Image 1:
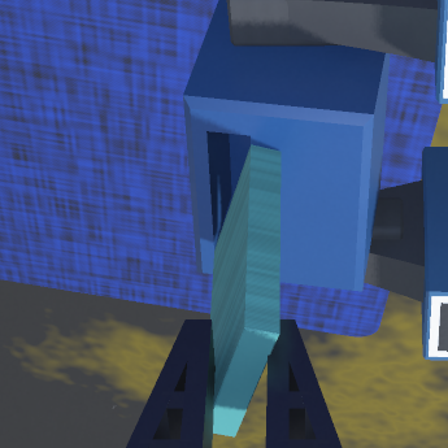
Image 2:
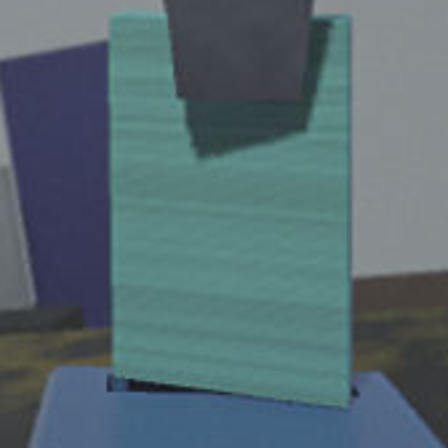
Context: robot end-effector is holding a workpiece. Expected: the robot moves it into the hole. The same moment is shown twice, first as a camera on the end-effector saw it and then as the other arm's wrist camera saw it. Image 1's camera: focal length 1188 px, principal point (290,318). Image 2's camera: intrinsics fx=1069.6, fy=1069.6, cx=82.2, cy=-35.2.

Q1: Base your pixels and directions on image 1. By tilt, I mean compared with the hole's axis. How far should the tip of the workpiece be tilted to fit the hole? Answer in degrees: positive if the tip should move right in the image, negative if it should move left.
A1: +9°
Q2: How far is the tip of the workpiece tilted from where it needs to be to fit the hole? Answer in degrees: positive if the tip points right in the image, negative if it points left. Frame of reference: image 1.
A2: -9°
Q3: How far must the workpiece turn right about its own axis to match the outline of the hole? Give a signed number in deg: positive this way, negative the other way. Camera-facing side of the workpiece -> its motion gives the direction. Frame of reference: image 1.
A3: -16
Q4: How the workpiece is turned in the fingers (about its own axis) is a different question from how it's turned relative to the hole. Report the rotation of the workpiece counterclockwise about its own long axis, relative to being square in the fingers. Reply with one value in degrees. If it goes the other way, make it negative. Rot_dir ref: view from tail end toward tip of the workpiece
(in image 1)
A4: -16
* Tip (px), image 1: (246,202)
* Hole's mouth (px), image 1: (231,197)
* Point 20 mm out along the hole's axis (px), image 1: (203,288)
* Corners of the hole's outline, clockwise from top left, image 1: (206,131), (250,135), (254,256), (214,252)
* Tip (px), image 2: (231,383)
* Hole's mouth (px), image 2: (229,384)
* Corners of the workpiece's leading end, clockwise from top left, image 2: (127,359), (352,388), (348,410), (113,378)
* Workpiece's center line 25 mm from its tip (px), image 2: (229,130)
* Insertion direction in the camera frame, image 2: [0.00, 0.99, -0.10]
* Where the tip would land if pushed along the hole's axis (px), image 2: (231,391)
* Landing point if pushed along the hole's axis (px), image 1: (247,199)
